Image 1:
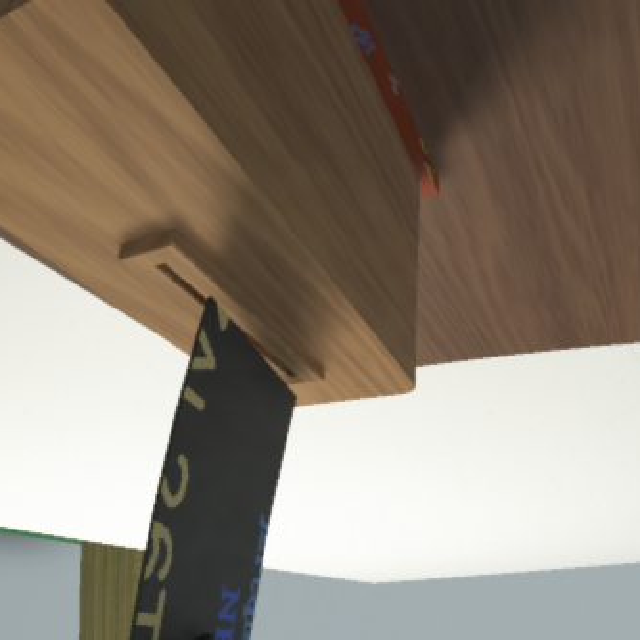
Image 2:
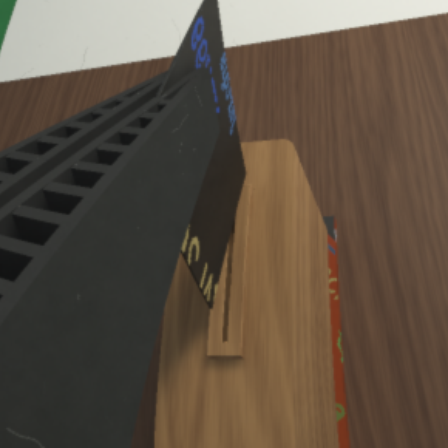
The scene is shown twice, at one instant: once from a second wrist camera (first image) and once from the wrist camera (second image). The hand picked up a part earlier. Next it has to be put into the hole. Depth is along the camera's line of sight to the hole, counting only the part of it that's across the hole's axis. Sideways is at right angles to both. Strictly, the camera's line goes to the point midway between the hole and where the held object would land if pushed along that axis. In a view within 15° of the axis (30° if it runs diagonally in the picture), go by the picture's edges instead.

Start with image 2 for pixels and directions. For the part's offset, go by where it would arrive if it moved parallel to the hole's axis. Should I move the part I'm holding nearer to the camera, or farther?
I should move it nearer.
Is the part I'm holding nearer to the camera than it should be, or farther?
It's farther than it should be.
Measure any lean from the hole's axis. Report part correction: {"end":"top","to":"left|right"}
{"end":"top","to":"left"}
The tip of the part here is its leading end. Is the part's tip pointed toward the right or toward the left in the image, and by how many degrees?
Toward the left, 8°
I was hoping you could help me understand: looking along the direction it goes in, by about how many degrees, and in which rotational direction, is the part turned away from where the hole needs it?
8° clockwise
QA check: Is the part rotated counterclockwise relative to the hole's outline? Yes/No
No
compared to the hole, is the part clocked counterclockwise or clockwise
clockwise
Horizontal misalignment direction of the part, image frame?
right
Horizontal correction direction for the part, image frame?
left
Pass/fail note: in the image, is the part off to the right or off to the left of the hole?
Off to the right
